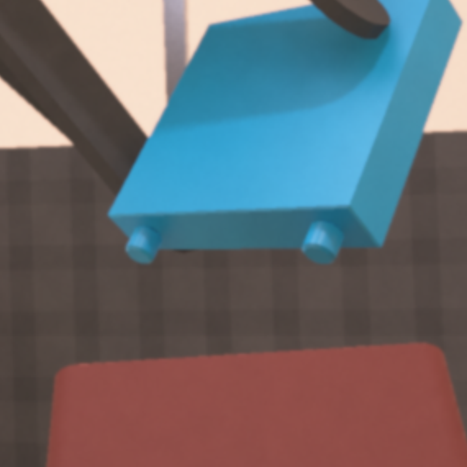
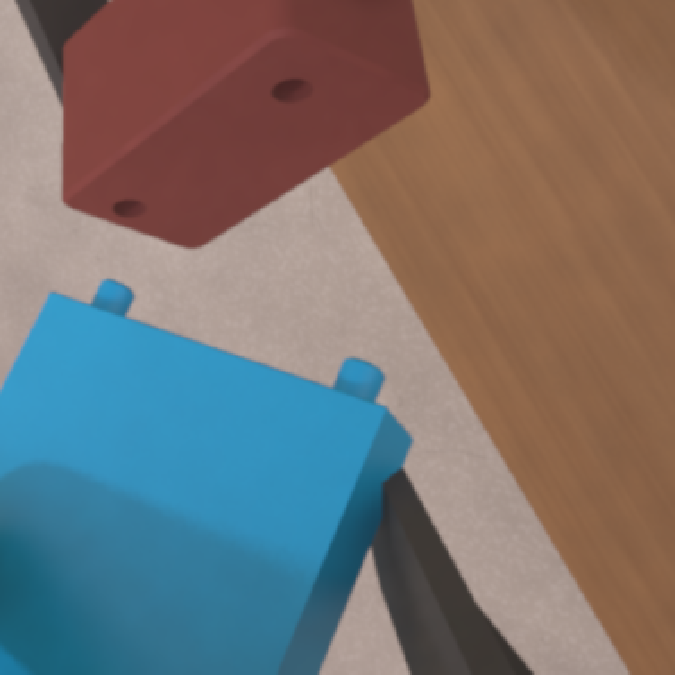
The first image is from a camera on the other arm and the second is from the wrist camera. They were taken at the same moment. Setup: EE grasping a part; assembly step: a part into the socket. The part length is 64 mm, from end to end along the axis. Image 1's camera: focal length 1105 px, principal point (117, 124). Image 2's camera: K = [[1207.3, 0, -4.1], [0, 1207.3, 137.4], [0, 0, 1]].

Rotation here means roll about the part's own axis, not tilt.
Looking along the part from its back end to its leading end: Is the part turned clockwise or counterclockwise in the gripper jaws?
counterclockwise
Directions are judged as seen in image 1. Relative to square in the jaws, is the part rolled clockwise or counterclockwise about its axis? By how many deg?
28 deg clockwise
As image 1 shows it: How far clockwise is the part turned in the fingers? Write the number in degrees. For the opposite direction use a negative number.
28
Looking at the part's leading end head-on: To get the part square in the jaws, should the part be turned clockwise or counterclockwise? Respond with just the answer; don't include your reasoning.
counterclockwise
